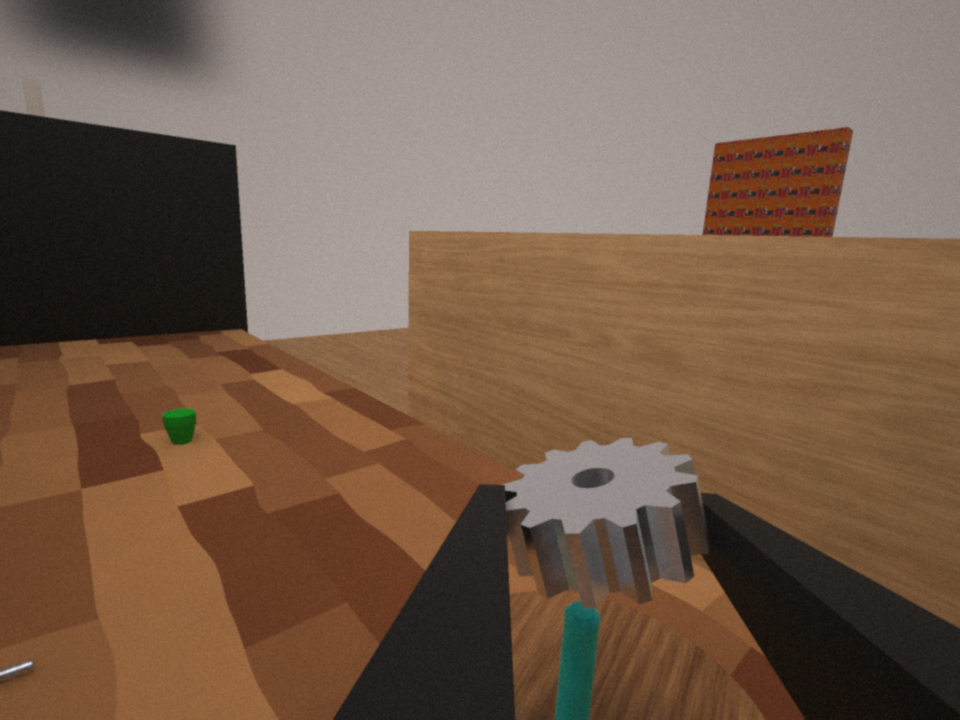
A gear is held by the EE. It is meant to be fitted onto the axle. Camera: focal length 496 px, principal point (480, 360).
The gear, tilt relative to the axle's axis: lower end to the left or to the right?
Right
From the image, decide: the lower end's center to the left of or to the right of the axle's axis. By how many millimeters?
Right, 4 mm
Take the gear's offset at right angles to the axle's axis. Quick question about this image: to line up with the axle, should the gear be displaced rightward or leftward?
It should be displaced leftward.
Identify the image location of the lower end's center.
(606, 541)
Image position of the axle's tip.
(582, 609)
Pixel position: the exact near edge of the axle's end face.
(581, 618)
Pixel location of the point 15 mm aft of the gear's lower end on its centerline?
(595, 489)
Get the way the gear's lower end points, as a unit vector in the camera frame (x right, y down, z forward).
[0.24, 0.95, 0.18]
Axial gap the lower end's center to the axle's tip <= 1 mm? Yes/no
No
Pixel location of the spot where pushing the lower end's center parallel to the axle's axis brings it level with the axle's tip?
(598, 611)
